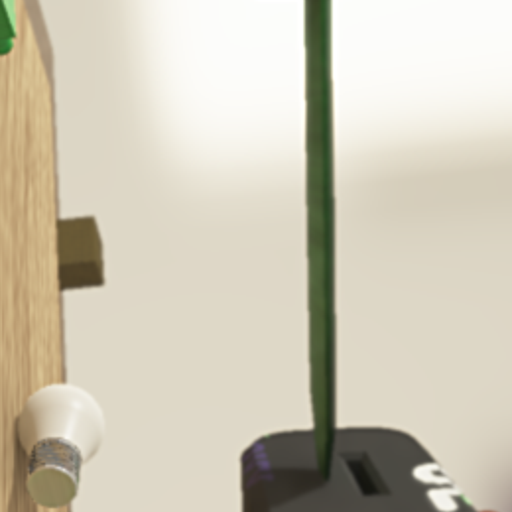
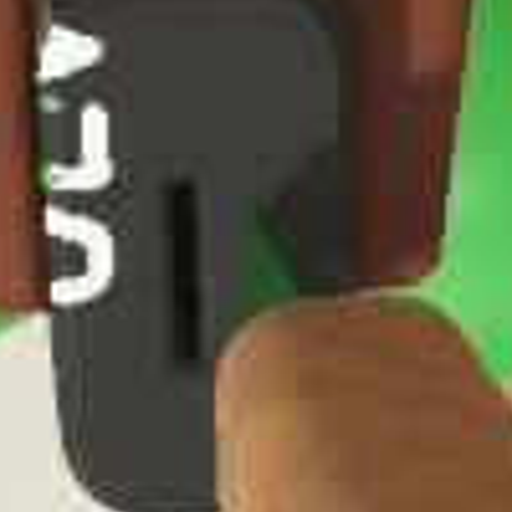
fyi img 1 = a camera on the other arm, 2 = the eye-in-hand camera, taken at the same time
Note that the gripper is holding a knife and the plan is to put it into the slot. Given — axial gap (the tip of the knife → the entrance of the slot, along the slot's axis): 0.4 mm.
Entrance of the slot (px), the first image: x=362, y=472
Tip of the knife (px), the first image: x=323, y=473
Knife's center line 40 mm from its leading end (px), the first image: x=317, y=81
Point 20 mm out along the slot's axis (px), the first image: x=365, y=291
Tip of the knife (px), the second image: x=248, y=264
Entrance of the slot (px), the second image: x=187, y=274
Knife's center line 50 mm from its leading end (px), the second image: x=345, y=481
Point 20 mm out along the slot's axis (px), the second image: x=211, y=347
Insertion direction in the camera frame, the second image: [-0.03, -0.38, 0.92]
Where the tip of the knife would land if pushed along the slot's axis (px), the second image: x=248, y=263
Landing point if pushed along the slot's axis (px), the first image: x=323, y=476
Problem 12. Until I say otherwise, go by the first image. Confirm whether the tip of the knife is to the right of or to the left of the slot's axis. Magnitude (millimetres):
Left, 4.4 mm
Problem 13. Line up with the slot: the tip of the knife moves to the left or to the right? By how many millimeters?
Right, 4.4 mm
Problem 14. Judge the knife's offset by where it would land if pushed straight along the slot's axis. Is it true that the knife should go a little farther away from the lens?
Yes
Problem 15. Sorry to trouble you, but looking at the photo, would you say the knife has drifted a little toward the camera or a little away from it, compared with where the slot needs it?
toward
